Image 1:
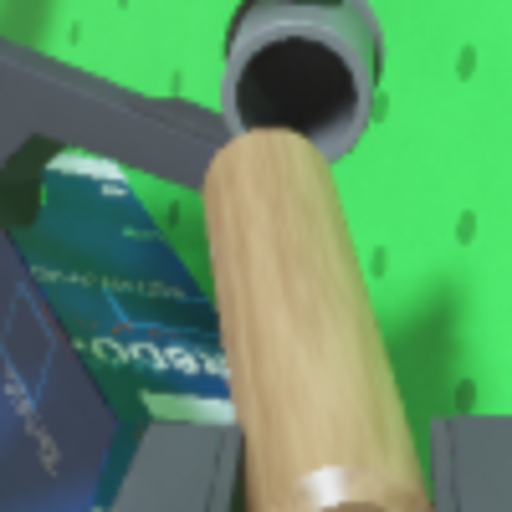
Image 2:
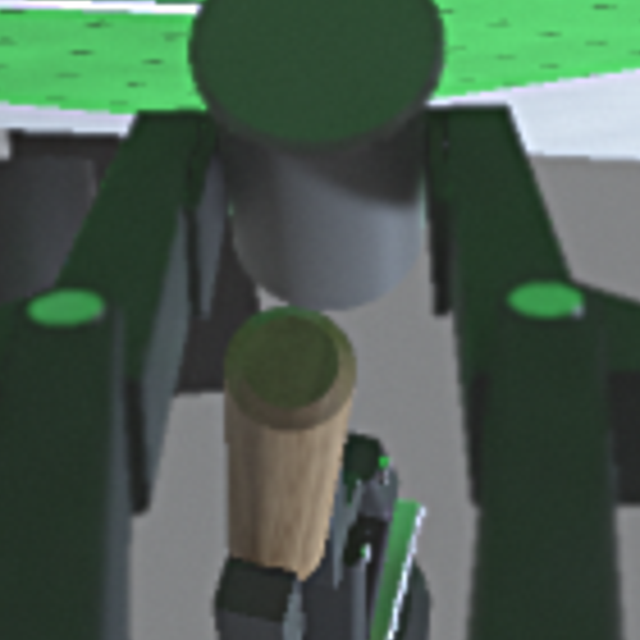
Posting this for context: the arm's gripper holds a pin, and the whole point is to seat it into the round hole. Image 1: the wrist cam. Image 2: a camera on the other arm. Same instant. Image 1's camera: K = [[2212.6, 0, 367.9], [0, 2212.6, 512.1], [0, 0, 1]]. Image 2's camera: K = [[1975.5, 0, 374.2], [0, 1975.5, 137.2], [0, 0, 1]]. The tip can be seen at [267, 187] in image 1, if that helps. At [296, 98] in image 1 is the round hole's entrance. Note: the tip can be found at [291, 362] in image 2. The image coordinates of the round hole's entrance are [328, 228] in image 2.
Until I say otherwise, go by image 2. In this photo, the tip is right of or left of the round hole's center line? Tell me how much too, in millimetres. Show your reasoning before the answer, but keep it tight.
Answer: Tip at [291, 362], round hole at [328, 228]
Gap along the axis ≈ 25.8 mm
Pushed straight in, it lands at [278, 239]
Its miss has a component of 51.2 px left
Scale that way ≈ 10.83 px/mm
Offset = 51.2 / 10.83 = 4.7 mm
=> 4.7 mm left

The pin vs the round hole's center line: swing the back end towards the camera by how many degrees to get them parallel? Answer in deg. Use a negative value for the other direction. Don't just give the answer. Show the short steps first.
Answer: Tip at [291, 362]
50 mm back along its center line: [280, 484]
If it were straight, that would be at [309, 537]
The difference has a component of 53.6 px away from the camera
At about 7.53 px/mm, that's 53.6 / 7.53 = 7.1 mm
Its back end leans asin(7.1 / 50) = 8° that way, so its tip points towards the camera
=> 8

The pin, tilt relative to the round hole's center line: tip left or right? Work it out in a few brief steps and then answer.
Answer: Tip at [291, 362]
50 mm back along its center line: [280, 484]
If it were straight, that would be at [309, 537]
The difference has a component of 25.1 px left
At about 7.98 px/mm, that's 25.1 / 7.98 = 3.1 mm
Its back end leans asin(3.1 / 50) = 4° that way, so its tip points right
=> right
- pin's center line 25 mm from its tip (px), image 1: [287, 274]
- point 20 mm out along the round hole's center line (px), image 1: [289, 135]
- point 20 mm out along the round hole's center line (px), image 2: [334, 326]
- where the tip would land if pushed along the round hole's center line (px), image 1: [278, 135]

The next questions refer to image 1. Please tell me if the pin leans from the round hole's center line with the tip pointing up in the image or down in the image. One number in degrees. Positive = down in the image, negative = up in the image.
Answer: -6

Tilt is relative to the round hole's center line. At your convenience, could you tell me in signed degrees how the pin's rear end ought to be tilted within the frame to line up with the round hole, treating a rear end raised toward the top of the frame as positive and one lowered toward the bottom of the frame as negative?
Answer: +6°
